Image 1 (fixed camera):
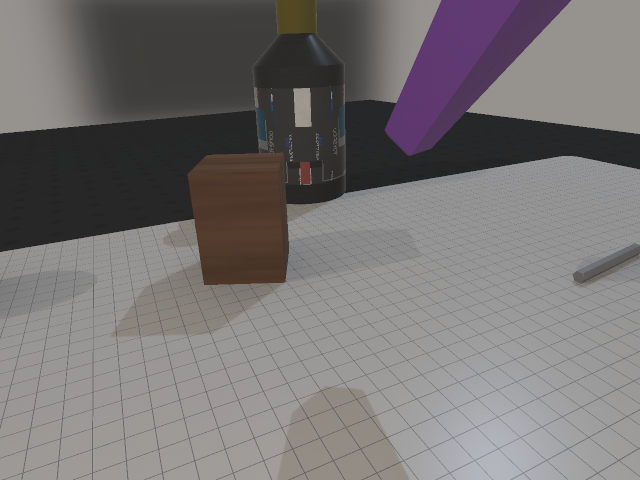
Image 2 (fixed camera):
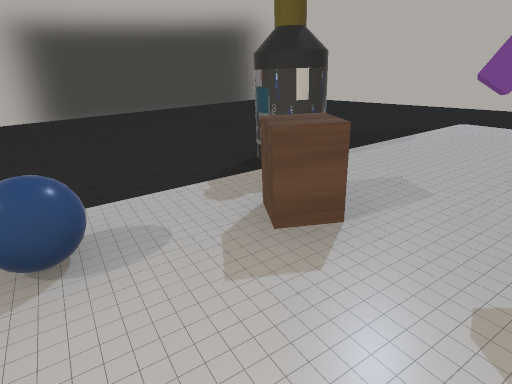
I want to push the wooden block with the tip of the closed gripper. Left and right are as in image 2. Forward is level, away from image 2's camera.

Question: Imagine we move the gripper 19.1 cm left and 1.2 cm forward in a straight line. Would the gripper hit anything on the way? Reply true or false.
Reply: false
